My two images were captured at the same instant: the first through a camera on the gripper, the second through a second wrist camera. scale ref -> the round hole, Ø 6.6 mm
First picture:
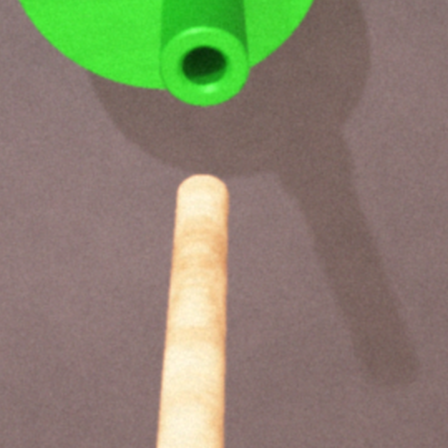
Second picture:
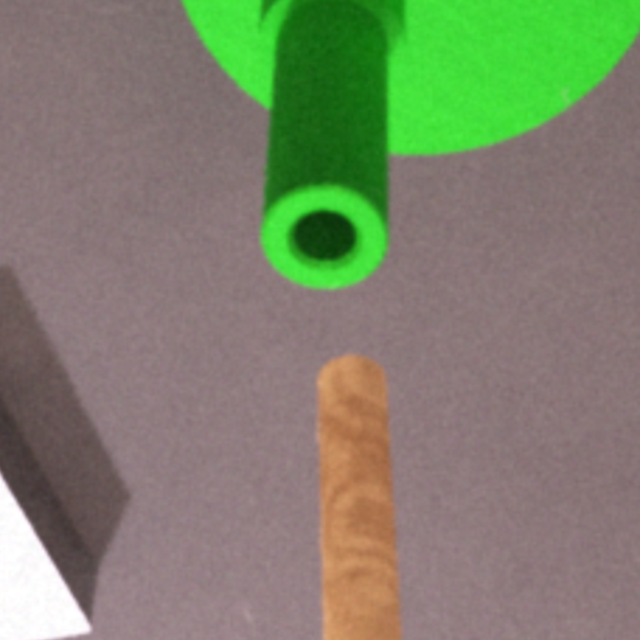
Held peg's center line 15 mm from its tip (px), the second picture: [357, 499]
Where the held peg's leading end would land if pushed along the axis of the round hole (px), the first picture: [201, 93]
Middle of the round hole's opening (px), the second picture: [325, 240]
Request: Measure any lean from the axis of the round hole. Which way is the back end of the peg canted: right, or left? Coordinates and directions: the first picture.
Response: It's canted left.
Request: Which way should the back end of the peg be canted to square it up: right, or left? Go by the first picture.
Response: It should be canted right.
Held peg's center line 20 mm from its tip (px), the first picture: [197, 306]
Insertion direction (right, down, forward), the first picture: [-0.01, -0.56, 0.83]
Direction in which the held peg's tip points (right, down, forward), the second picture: [-0.04, -0.78, 0.63]
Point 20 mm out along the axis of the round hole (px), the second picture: [320, 371]
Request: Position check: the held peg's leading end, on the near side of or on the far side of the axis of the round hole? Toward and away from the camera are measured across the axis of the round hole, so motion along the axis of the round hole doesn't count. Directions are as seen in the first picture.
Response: Far side
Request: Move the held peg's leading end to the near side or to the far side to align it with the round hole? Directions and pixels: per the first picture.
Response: Near side
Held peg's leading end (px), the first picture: [203, 195]
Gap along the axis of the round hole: 24.4 mm
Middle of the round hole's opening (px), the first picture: [204, 69]
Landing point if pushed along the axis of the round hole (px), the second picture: [355, 218]
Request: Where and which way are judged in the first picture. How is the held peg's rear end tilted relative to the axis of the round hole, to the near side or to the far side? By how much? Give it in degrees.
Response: 0.8° to the far side
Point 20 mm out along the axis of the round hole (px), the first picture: [206, 149]
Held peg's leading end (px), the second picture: [352, 381]
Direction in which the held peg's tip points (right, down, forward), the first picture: [0.03, -0.57, 0.82]
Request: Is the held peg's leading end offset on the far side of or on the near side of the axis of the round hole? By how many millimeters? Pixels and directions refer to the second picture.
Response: 2.9 mm to the near side
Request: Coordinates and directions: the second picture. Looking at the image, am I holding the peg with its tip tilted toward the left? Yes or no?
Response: Yes
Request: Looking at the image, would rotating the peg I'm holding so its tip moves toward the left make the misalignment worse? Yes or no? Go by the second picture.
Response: Yes
